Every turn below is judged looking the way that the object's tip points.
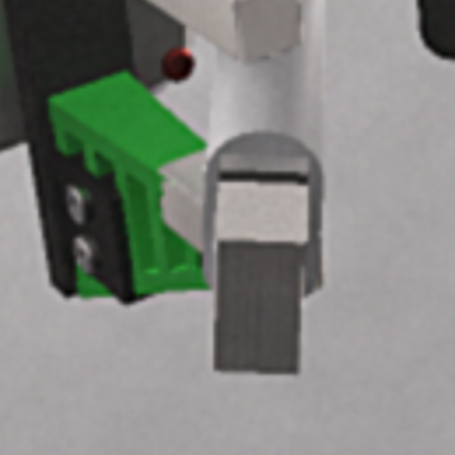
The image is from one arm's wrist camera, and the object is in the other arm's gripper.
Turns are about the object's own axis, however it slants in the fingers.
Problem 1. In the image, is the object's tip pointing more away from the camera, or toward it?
Toward
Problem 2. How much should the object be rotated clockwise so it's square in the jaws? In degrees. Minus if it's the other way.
7.1
